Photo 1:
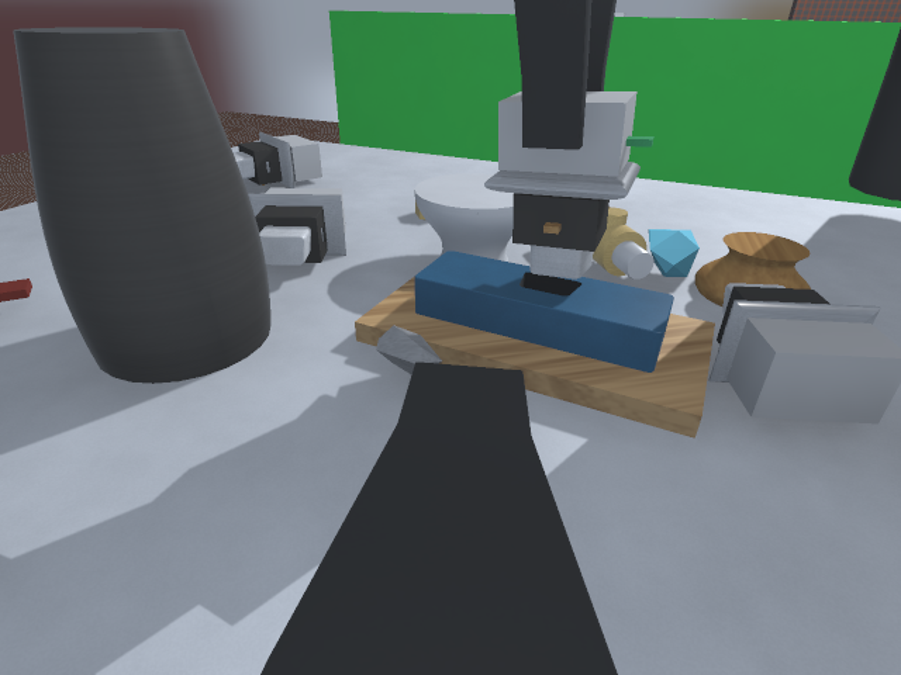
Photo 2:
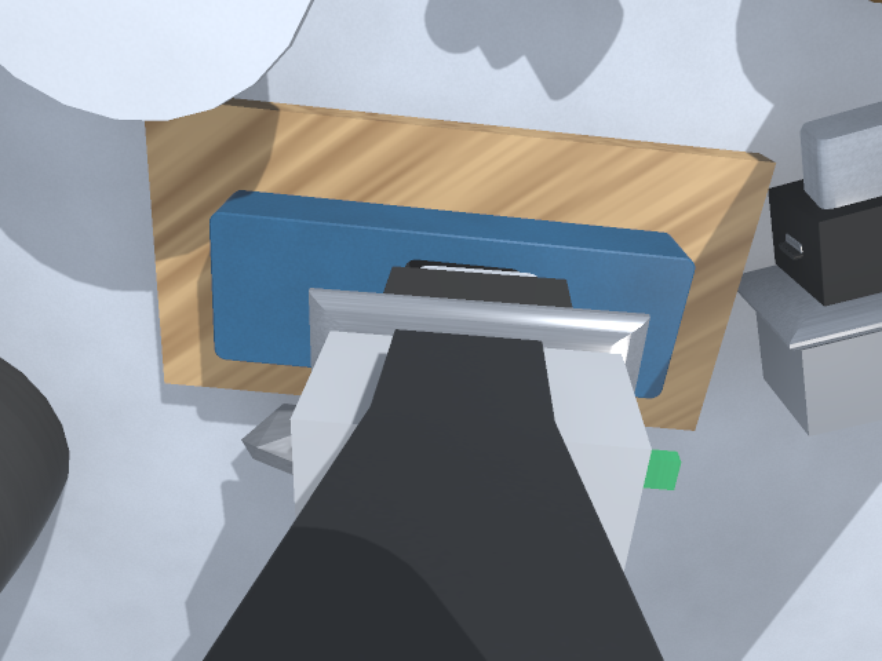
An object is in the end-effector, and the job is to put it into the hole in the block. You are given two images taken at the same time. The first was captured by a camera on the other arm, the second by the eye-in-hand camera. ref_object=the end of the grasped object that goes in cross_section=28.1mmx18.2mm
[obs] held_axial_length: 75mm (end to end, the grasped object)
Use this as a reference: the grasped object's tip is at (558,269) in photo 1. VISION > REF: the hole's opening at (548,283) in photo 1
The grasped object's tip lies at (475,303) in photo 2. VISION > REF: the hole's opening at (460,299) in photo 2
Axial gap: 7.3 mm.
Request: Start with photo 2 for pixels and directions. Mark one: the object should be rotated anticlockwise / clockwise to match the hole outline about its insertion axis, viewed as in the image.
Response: clockwise
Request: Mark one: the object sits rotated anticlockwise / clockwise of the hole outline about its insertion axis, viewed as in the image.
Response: anticlockwise
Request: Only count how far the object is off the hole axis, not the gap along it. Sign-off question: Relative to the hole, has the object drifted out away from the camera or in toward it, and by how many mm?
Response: In toward the camera, 1.9 mm
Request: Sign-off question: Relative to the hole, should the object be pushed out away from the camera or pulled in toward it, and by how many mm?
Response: Out away from the camera, 1.9 mm
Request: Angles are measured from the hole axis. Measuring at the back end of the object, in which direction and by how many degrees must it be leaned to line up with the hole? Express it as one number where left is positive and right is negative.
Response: -4°
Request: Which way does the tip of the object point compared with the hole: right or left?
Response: Right
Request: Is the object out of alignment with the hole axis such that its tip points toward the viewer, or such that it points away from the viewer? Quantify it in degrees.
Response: toward, 1 deg
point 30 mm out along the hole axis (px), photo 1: (556,222)
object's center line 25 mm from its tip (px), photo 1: (561,217)
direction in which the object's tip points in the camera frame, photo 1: [0.05, 0.86, 0.51]
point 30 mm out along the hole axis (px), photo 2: (463,357)
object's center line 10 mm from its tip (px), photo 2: (474,322)
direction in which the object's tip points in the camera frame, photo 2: [0.07, -0.45, 0.89]
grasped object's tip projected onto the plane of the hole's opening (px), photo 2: (474,291)
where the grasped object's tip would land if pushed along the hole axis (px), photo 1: (556,283)
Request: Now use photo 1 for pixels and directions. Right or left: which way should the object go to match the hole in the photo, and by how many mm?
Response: Left, 3.7 mm
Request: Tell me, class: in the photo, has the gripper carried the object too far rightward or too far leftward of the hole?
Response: It has carried it too far rightward.
